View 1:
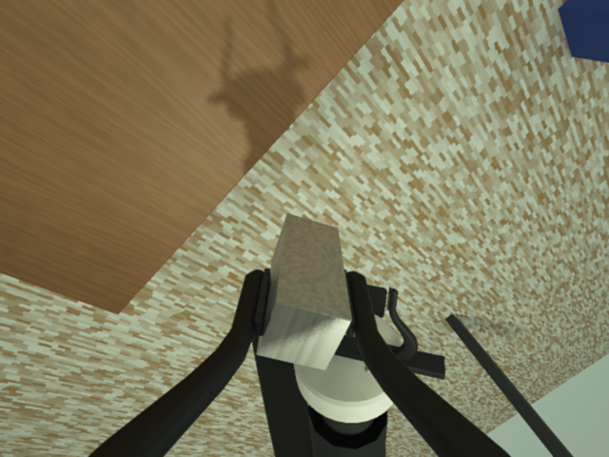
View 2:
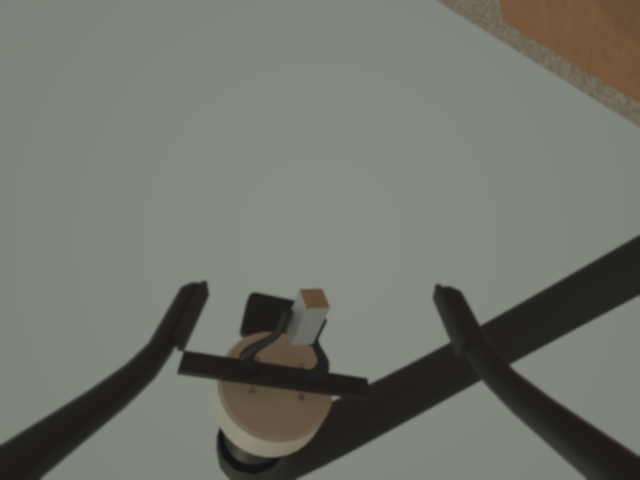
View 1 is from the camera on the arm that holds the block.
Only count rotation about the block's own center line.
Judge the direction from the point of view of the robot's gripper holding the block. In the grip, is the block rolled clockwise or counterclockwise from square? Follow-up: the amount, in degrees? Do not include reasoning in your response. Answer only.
Clockwise, 17 deg

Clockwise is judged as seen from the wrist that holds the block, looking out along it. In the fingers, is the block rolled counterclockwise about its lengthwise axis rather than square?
No

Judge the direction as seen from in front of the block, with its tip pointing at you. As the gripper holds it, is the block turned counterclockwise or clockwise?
Counterclockwise
